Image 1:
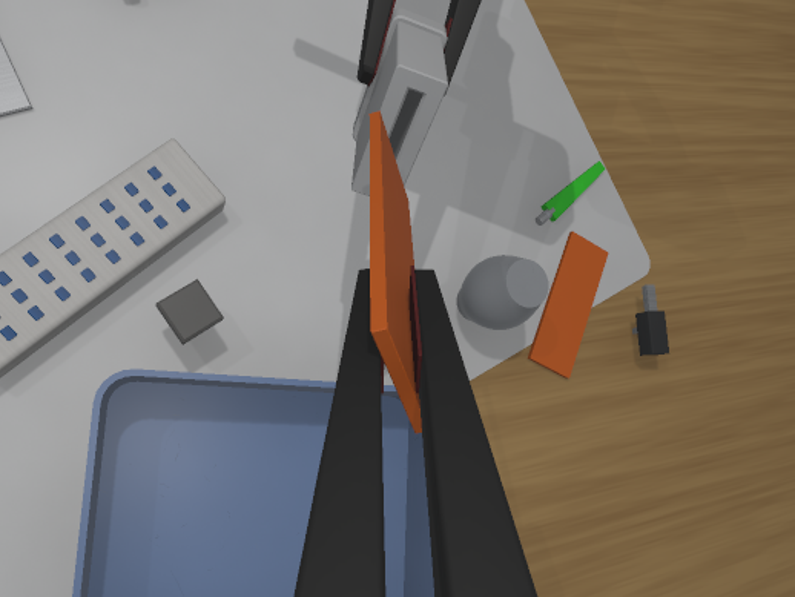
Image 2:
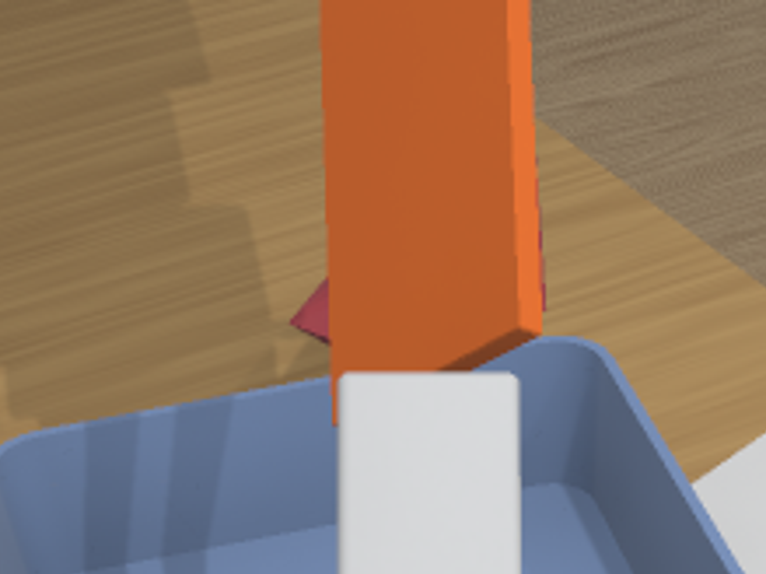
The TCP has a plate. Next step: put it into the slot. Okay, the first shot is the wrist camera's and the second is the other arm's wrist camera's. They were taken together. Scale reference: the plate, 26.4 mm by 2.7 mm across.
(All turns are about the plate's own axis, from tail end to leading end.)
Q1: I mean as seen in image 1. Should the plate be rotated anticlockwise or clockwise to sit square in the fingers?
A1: clockwise
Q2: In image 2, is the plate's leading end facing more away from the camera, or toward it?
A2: toward
